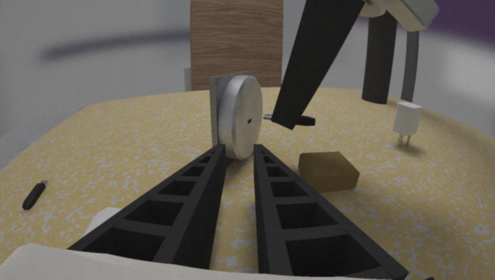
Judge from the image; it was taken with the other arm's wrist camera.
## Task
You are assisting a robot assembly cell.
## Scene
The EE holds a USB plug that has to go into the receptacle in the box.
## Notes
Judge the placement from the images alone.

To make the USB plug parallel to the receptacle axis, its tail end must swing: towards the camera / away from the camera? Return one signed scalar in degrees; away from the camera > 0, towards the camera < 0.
-4
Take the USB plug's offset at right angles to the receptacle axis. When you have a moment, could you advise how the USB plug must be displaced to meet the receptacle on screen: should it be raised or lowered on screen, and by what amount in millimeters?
Lowered, 4.7 mm
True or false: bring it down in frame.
True
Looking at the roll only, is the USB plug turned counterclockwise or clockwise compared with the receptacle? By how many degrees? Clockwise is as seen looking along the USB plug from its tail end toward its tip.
Can't tell exactly from this view: somewhere between 21 deg clockwise and 22 deg counterclockwise. A closer look or another angle would help.
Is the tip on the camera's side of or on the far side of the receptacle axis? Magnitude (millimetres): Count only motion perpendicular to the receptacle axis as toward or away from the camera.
Hard to tell from this view: probably between 5.0 mm to the camera's side and 6.0 mm to the far side. I'd look again from closer, or from another side.
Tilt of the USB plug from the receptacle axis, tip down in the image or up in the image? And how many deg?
Down, 1 deg
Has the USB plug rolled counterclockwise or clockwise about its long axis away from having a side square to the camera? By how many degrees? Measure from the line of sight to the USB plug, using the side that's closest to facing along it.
Can't tell exactly from this view: probably between 3 deg clockwise and 40 deg counterclockwise. A closer look or another angle would help.
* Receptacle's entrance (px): [249, 120]
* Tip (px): [264, 116]
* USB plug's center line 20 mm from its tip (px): [290, 119]
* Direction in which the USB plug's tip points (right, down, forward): [-0.96, -0.12, 0.24]
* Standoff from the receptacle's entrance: 10.6 mm
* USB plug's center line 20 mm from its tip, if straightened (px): [290, 119]
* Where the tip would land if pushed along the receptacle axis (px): [250, 114]
